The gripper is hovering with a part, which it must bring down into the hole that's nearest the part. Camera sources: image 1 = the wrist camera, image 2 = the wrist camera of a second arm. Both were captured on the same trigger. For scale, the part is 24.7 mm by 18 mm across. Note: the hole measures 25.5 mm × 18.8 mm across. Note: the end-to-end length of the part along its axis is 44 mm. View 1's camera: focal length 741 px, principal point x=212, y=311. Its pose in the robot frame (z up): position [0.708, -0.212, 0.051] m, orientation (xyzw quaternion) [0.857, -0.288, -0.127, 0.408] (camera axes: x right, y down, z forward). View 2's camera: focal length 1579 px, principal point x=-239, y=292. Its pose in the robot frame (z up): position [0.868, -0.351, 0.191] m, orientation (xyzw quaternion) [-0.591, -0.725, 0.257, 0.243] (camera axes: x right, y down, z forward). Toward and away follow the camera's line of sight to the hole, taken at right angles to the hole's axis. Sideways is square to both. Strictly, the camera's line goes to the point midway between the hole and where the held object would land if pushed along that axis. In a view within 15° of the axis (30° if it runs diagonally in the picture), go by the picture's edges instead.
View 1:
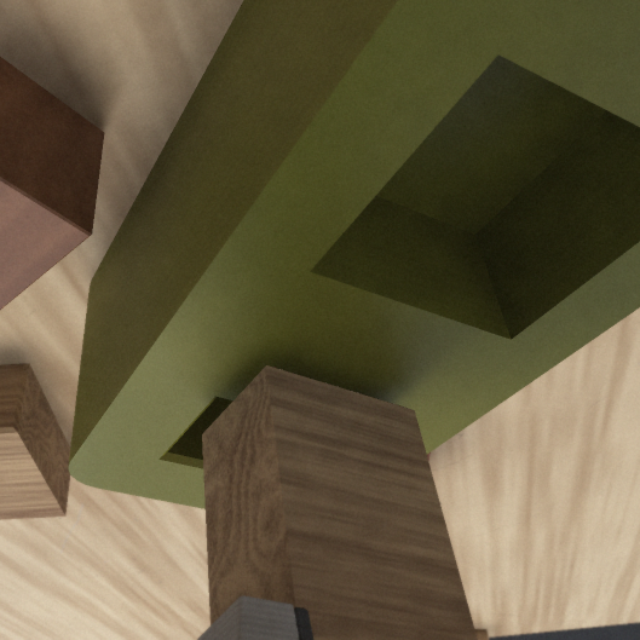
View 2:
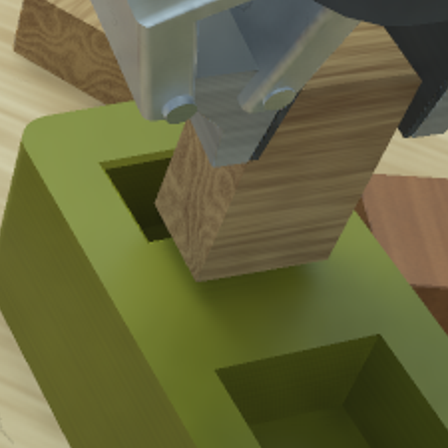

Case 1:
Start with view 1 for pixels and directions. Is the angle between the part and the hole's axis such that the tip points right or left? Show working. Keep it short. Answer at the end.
Tip at x=306, y=417
20 mm back along its center line: x=327, y=549
If it were straight, that would be at x=321, y=552
The difference has a component of 5.6 px right
At about 7.93 px/mm, that's 5.6 / 7.93 = 0.7 mm
Its tail end leans asin(0.7 / 20) = 2° that way, so its tip points left
Answer: left
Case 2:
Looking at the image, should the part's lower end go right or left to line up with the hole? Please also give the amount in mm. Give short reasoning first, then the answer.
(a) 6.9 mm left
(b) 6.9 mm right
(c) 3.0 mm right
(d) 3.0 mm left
Tip at x=306, y=417, hole at x=263, y=448
Gap along the axis ≈ 2.5 mm
Pushed straight in, it lands at x=304, y=402
Its miss has a component of 45.1 px right
Scale that way ≈ 6.53 px/mm
Offset = 45.1 / 6.53 = 6.9 mm
Answer: a
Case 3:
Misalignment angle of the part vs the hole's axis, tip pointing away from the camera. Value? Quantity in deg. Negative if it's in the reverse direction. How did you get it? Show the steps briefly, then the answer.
If it were straight, the part would be seen about 59° from end-on
It's seen about 57° from end-on
Its tail end leans 59 - 57 = 2° towards the camera, so its tip points away from the camera
Answer: +2
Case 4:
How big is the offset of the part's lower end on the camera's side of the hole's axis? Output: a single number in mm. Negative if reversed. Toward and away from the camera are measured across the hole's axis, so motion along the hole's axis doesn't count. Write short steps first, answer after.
View 1: tip at x=306, y=417, hole at x=263, y=448
View 2: tip at x=238, y=234, hole at x=191, y=189
Let g be the gap along the axis, d the offset away from view 1's camera, and s the offset to the right in view 1
s ≈ 6.9 mm
In view 1 it looks -4.0 mm out along the axis: 0.88 g + 0.48 d - 0.02 s = -4.0
In view 2 it looks 10.1 mm across the axis (right is positive): -0.96 d - 0.29 s = 10.1
Solving: g = 2.5 mm, d = -12.6 mm
Answer: +12.6
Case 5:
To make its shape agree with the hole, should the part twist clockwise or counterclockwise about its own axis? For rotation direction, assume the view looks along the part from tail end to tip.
counterclockwise
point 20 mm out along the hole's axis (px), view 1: x=271, y=572
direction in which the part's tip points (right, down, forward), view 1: [-0.05, -0.74, 0.67]
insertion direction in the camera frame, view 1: [-0.02, -0.77, 0.63]
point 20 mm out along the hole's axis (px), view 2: x=221, y=106
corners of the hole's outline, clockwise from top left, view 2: x=105, y=165, x=230, y=142, x=279, y=213, x=150, y=238
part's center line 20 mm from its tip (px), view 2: x=274, y=155
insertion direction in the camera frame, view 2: [-0.05, 0.66, 0.75]
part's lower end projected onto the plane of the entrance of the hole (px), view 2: x=234, y=244
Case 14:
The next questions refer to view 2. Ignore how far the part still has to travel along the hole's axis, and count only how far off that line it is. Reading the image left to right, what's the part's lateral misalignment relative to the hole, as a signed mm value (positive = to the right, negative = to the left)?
+10.4 mm
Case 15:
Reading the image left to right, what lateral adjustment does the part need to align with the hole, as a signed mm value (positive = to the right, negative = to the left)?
-10.4 mm
